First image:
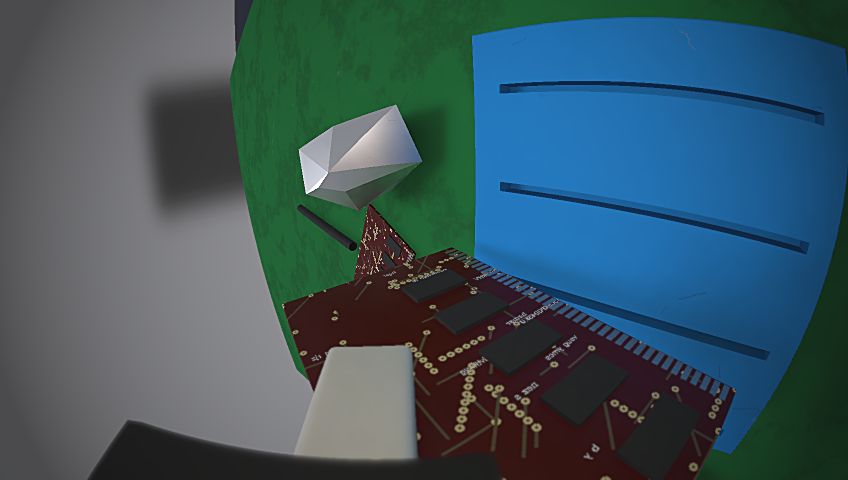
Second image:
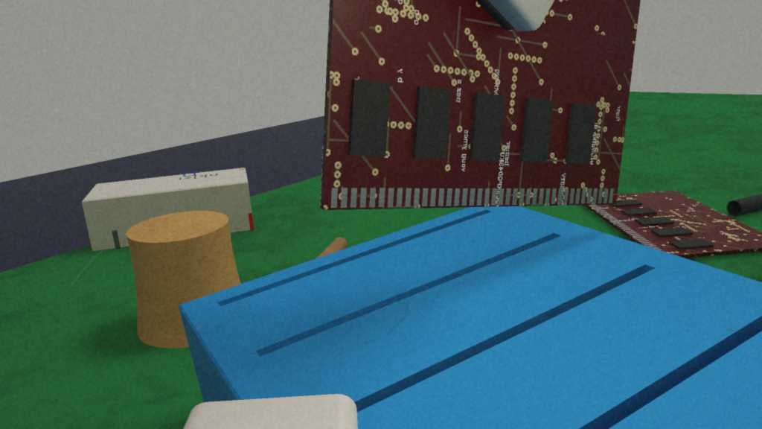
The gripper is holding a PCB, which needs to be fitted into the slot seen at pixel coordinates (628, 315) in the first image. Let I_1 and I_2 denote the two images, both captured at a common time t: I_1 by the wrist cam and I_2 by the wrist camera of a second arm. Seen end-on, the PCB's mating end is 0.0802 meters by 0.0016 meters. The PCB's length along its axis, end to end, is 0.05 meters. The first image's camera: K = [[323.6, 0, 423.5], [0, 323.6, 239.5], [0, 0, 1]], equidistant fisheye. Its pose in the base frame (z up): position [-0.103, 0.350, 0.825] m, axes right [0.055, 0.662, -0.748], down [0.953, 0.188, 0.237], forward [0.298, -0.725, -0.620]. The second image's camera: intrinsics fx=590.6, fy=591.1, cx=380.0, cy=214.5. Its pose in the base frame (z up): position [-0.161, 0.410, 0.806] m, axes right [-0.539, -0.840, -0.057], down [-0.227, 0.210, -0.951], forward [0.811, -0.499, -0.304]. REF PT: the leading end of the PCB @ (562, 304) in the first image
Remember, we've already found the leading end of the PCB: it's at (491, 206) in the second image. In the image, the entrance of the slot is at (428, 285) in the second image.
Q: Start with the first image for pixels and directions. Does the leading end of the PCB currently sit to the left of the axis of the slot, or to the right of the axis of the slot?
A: left
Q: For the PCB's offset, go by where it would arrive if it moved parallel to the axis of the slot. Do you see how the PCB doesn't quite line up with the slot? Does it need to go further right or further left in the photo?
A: It needs to go further right.
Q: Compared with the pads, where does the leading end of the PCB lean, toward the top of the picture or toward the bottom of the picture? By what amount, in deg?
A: up, 5°
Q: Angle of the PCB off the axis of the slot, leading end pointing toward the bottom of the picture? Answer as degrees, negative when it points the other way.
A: -5
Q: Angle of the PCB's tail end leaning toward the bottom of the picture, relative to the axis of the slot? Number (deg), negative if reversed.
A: 5
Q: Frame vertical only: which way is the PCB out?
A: Toward the top
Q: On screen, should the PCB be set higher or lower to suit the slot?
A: lower
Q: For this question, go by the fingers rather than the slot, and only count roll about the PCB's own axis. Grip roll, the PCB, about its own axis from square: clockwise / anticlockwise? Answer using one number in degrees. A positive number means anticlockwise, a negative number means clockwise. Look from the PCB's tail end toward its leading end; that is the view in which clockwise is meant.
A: -1
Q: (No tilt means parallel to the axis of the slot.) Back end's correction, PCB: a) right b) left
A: a
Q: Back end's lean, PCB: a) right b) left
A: b
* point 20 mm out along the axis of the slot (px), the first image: (608, 359)
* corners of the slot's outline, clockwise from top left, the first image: (499, 272), (767, 351), (763, 360), (499, 279)
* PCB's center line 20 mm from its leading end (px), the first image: (492, 347)
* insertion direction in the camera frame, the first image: [0.70, -0.25, 0.67]
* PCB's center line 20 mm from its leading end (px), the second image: (499, 112)
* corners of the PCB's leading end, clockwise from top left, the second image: (328, 208), (605, 203), (611, 204), (332, 210)
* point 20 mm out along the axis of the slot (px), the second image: (419, 202)
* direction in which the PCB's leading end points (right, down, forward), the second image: [-0.06, 0.99, 0.14]
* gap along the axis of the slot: 17 mm
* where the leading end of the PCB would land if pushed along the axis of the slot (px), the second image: (495, 276)
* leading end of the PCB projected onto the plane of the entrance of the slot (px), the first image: (586, 277)
